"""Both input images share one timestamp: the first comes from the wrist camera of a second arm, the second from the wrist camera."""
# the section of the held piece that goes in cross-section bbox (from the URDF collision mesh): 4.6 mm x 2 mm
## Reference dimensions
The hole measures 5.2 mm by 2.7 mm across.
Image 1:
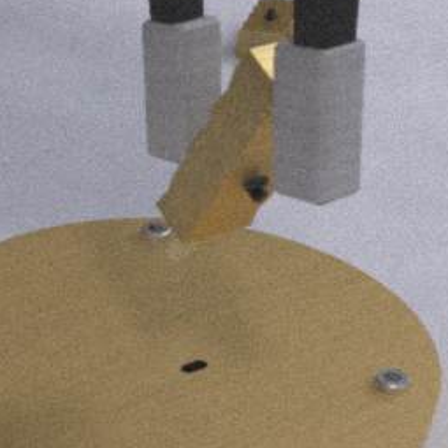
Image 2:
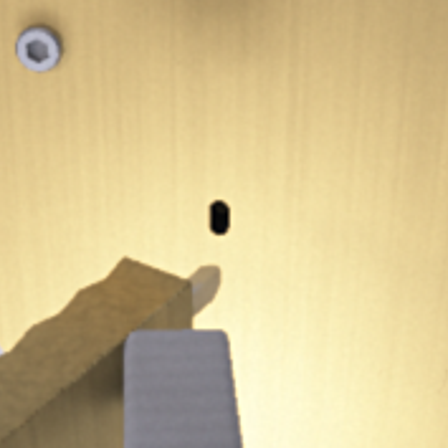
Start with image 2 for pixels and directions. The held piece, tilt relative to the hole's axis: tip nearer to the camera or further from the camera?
nearer
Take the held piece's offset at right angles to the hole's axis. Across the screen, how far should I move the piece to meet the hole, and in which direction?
1.1 mm to the left
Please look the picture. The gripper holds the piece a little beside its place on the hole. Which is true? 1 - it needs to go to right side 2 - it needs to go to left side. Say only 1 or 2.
2
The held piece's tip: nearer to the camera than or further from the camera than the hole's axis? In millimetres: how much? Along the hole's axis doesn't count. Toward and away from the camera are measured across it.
4.9 mm nearer
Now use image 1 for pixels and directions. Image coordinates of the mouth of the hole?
(193, 366)
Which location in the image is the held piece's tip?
(176, 257)
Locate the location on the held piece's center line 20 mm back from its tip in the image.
(230, 171)
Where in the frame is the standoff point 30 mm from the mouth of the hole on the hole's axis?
(213, 204)
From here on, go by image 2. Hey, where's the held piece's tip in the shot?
(216, 275)
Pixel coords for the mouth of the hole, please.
(219, 218)
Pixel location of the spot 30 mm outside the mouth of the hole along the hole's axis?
(188, 357)
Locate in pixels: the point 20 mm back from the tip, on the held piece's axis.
(100, 374)
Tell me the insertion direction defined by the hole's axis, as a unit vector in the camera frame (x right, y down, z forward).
[0.09, -0.44, 0.89]
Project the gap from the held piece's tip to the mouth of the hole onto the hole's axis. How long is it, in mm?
21.3 mm
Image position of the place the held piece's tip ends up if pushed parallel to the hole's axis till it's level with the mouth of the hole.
(235, 186)
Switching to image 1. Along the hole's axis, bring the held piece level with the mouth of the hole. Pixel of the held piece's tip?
(165, 369)
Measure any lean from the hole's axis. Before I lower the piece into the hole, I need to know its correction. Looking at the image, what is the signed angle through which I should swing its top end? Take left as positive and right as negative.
19.3°
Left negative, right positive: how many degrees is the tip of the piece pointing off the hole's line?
-19.3°
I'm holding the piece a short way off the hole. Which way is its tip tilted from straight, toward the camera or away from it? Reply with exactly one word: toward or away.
away
